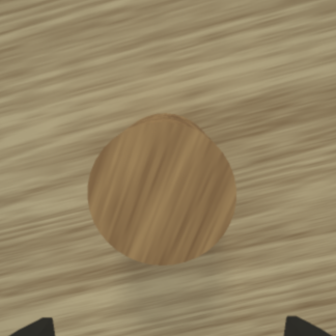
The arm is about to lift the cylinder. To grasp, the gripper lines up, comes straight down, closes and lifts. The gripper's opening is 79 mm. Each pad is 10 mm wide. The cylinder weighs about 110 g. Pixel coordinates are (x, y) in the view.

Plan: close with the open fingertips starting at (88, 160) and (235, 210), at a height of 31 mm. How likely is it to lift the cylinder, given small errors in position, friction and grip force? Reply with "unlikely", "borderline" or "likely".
likely
